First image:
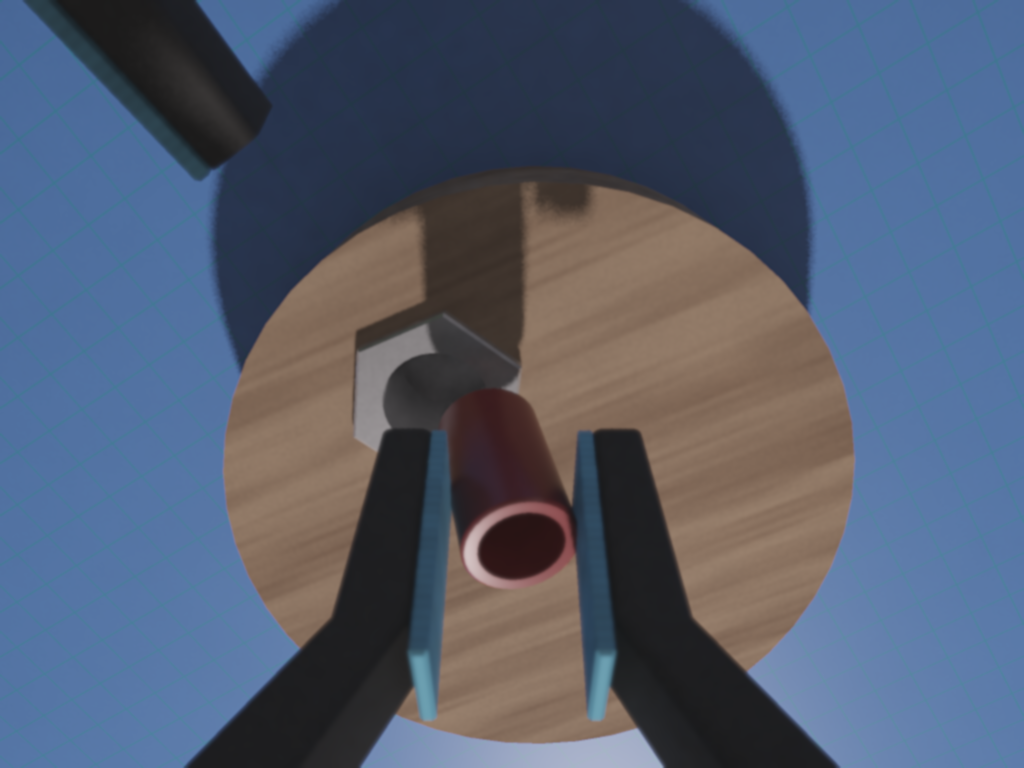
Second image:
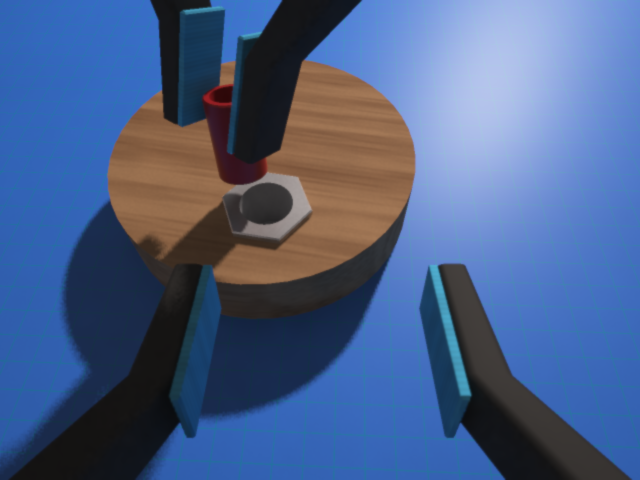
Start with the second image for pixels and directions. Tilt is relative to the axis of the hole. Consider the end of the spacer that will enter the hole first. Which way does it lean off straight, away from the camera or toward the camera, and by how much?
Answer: Toward the camera, 16°

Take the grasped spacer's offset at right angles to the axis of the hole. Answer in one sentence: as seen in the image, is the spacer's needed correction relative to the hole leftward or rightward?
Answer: Its needed correction is rightward.

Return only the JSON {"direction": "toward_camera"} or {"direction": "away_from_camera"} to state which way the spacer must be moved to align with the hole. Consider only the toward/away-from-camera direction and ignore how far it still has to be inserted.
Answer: {"direction": "toward_camera"}
